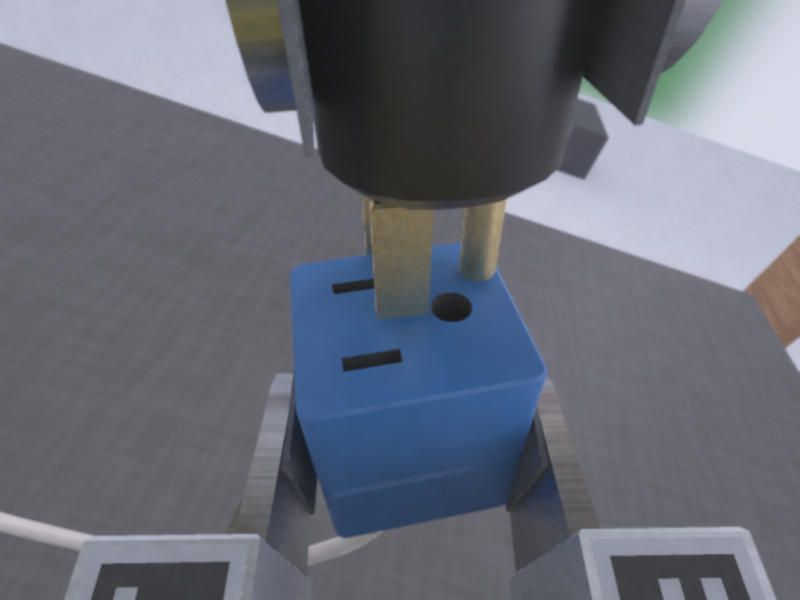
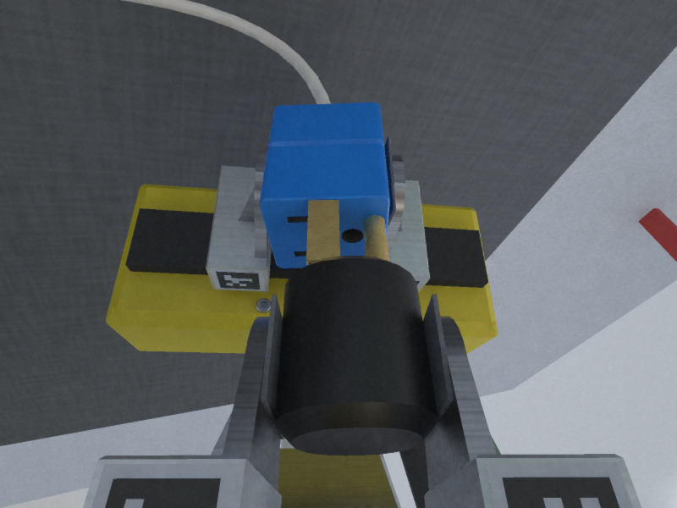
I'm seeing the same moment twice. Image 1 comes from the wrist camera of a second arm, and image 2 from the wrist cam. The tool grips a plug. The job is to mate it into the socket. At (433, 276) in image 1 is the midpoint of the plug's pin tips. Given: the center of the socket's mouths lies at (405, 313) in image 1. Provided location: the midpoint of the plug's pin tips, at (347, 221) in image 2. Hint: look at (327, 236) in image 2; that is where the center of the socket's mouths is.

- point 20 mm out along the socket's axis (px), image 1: (402, 168)
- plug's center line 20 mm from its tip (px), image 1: (440, 132)
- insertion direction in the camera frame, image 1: [0.02, 0.70, 0.71]
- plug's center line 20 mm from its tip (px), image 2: (350, 298)
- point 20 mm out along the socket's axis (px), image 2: (326, 312)
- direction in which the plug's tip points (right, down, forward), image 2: [-0.02, -0.80, 0.60]
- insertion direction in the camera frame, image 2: [0.00, -0.81, 0.59]
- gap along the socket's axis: 0.3 mm
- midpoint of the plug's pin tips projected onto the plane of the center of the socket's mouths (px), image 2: (347, 220)
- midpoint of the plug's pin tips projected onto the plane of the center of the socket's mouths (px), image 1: (433, 278)

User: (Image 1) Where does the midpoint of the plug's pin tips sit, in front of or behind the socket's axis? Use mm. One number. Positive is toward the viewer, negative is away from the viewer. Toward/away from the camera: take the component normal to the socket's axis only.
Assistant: -6.5

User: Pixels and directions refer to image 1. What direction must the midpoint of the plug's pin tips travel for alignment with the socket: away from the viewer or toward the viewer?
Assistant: toward

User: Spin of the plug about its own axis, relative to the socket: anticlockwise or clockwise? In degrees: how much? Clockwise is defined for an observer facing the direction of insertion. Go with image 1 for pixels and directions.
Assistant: 2° clockwise

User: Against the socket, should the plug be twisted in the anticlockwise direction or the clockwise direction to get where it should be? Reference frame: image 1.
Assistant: anticlockwise

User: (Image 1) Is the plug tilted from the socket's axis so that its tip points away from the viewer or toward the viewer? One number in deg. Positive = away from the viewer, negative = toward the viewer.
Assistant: -1

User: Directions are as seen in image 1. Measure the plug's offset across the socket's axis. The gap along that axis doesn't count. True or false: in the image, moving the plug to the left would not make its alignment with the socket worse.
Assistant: True

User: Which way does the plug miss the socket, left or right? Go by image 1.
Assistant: right

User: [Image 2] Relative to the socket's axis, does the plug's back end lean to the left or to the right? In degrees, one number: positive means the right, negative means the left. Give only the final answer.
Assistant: +1
